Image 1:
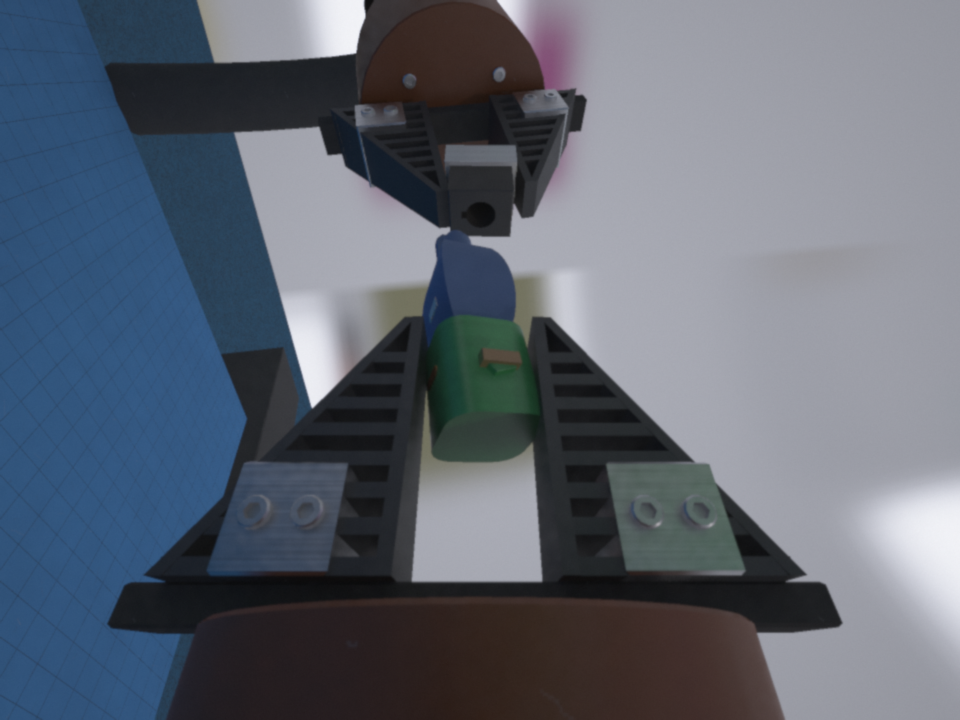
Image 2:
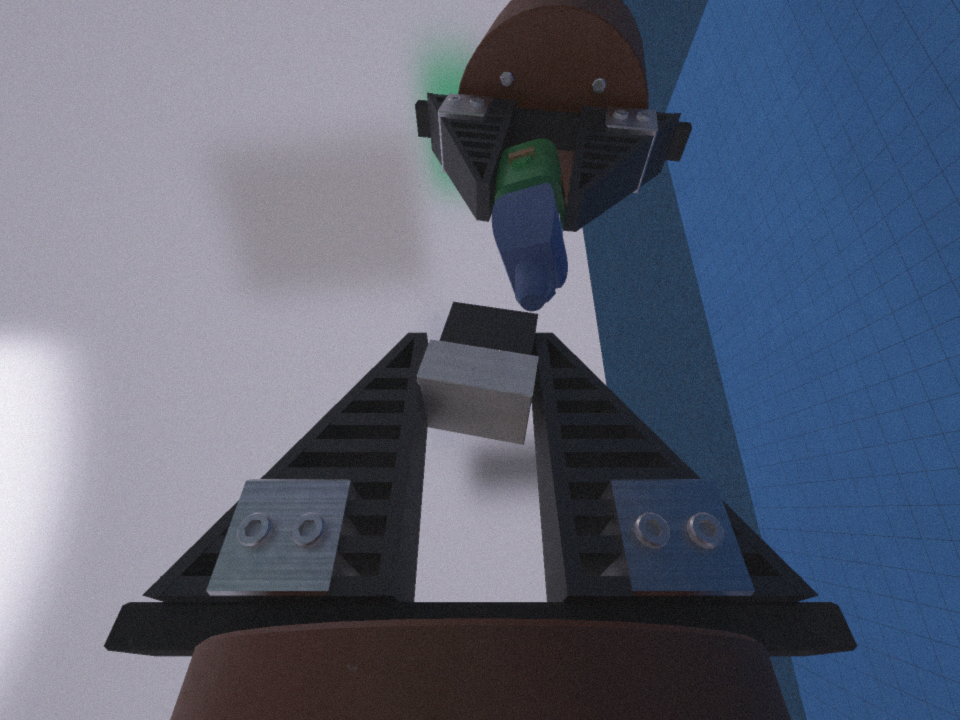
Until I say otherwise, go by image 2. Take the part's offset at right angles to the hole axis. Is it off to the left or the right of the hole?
right

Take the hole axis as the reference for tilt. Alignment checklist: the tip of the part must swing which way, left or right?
left
